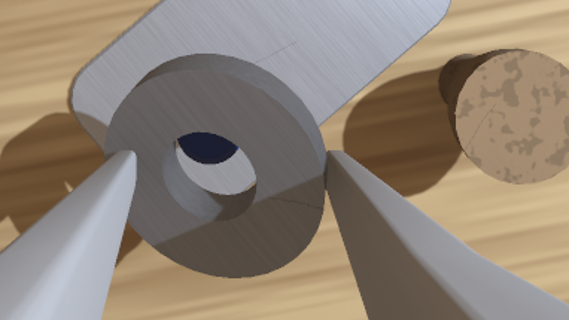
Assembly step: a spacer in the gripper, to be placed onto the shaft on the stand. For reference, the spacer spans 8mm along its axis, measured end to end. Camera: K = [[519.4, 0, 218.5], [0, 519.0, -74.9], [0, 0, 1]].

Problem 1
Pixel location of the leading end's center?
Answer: (218, 153)
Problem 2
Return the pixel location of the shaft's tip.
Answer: (209, 134)
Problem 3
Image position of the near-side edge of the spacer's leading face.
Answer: (215, 53)
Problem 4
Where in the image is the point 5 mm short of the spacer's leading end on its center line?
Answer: (212, 168)
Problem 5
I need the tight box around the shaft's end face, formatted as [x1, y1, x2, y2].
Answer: [184, 109, 234, 159]
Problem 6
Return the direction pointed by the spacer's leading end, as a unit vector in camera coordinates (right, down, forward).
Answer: [0.26, -0.18, 0.95]
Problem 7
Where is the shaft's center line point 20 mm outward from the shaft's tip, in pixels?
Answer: (207, 177)
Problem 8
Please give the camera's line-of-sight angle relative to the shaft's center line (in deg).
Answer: 22°
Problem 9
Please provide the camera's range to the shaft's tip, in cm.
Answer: 12.6 cm
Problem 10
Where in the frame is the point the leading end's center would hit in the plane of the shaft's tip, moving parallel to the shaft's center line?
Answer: (218, 134)
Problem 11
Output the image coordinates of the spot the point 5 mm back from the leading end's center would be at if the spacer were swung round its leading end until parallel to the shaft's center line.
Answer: (218, 164)
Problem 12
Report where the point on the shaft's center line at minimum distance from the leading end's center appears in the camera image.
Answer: (208, 153)
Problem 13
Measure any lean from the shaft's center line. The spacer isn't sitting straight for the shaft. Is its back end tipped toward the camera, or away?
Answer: Away
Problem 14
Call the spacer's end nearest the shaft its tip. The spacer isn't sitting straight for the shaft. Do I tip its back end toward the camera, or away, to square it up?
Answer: Toward
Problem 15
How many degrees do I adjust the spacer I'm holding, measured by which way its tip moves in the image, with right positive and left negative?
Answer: -15°
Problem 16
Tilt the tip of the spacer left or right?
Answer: Left
